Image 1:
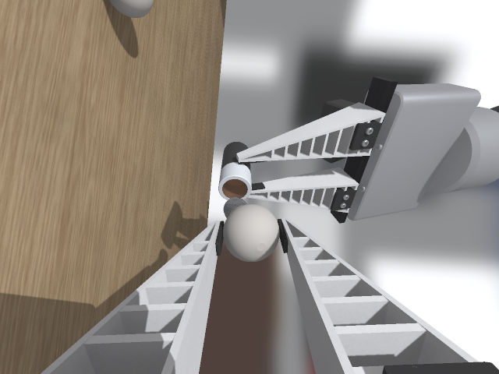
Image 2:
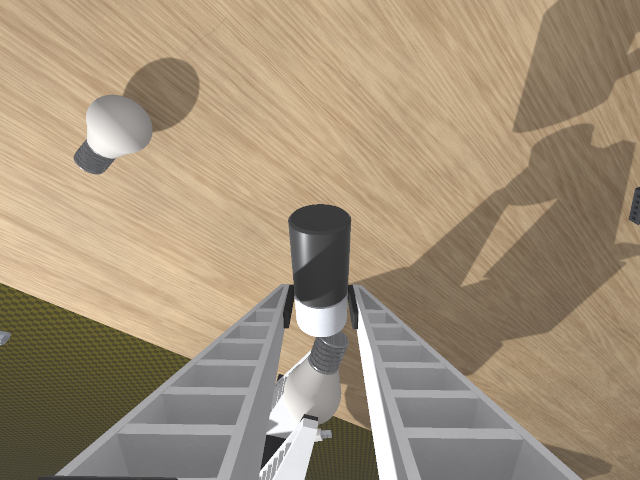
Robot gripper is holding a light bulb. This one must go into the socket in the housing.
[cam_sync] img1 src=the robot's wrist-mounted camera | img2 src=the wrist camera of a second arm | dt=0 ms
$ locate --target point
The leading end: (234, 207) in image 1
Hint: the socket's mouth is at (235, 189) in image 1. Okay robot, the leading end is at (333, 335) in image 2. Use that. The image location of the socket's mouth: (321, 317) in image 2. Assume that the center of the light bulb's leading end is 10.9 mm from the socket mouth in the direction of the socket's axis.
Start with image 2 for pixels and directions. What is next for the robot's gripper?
Tilt the light bulb's rear end 18° to the right and 17° away from the viewer, pivoting on its leading end. Move the light bulb 5.0 mm to the left. Then slide it straight in.
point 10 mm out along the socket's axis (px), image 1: (234, 200)
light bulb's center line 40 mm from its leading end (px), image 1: (259, 243)
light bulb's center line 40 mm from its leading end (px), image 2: (305, 409)
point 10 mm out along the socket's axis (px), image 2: (321, 334)
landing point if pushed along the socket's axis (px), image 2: (334, 317)
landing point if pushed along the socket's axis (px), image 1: (235, 196)
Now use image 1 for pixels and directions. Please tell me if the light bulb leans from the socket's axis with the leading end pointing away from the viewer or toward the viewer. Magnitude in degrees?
away, 20°
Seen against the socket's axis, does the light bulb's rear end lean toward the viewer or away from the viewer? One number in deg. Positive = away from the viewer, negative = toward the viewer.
-20
